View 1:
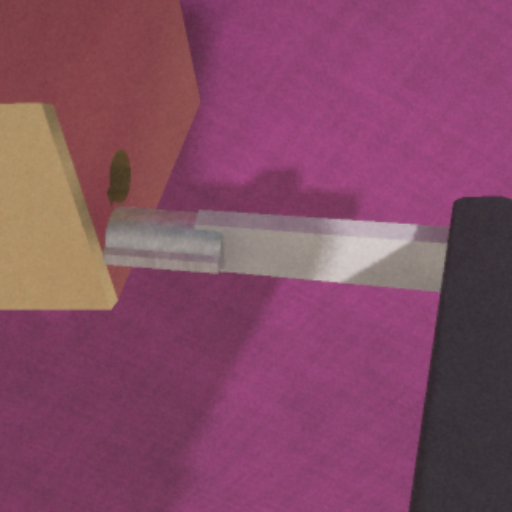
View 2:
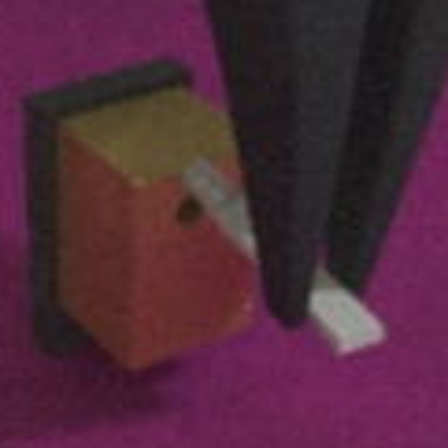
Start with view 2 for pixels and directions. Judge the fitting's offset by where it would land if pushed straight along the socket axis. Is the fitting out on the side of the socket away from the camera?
No
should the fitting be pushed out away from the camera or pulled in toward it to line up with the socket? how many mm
pushed out away from the camera, 7.0 mm
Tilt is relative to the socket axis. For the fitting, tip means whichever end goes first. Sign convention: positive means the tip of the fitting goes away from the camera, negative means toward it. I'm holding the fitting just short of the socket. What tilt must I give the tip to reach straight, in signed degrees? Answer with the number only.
-4.8
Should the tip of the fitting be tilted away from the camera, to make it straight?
No
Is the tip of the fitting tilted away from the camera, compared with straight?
Yes
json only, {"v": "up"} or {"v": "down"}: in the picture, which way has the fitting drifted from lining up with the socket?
{"v": "up"}
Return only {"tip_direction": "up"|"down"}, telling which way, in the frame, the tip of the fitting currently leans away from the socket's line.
{"tip_direction": "up"}
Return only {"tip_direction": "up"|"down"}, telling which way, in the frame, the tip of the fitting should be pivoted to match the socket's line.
{"tip_direction": "down"}
